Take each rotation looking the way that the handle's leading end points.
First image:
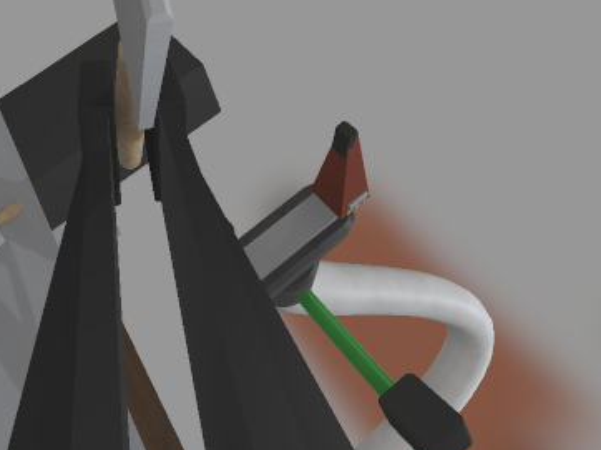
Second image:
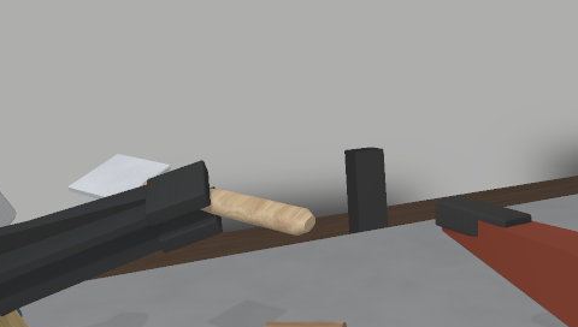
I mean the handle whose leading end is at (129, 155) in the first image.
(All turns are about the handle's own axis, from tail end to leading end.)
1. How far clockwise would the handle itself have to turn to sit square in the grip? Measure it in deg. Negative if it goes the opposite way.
5.7
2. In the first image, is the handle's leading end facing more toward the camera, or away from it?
Away
